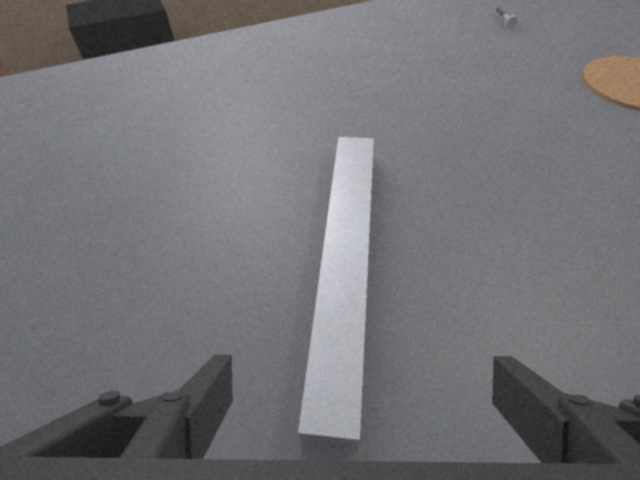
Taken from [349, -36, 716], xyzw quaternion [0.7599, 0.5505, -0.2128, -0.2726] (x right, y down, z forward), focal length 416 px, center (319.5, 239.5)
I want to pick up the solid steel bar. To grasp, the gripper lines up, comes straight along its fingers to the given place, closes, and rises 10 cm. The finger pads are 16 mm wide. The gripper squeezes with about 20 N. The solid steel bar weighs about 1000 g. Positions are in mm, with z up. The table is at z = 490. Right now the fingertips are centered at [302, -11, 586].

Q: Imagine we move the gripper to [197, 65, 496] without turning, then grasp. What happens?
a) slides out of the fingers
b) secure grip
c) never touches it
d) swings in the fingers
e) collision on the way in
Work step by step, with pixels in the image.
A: Open fingertips: [339, 252] and [463, 252]
Their height above the table: 6 mm
Way in: a finger hits the solid steel bar at [340, 269].
Answer: e

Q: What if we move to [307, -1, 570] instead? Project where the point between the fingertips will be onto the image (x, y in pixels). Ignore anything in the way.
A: [389, 400]

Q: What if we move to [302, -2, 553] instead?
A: [377, 406]

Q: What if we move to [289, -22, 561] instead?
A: [317, 381]

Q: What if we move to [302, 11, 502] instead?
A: [394, 433]

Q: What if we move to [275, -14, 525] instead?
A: [326, 379]

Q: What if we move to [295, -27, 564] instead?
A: [307, 397]

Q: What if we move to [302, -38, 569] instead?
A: [283, 422]
